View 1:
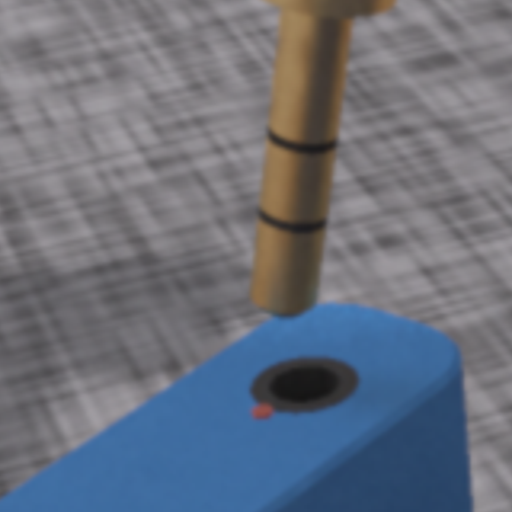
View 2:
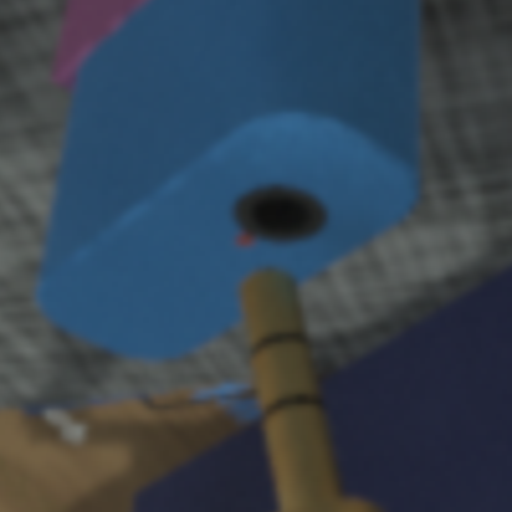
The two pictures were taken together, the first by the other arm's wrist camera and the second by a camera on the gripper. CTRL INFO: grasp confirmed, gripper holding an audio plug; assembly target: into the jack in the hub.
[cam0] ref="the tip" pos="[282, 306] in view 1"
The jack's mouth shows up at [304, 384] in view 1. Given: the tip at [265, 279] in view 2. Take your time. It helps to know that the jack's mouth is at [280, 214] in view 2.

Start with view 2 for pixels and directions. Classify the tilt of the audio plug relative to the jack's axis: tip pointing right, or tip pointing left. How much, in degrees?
Left, 13°

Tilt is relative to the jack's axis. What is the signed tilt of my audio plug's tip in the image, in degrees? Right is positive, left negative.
-13°
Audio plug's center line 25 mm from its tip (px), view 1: [313, 44]
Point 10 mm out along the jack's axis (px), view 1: [292, 290]
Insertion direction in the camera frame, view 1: [0.08, 0.75, 0.66]
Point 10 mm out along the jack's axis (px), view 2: [275, 289]
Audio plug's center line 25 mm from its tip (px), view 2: [309, 485]
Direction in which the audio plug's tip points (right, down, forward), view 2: [-0.23, -0.78, 0.58]
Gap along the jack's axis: 9 mm
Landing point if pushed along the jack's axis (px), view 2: [270, 215]
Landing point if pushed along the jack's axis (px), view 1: [292, 387]

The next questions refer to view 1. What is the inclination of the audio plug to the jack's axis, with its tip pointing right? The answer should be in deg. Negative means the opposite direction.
-13

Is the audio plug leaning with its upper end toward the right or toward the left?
Its upper end is leaning toward the right.
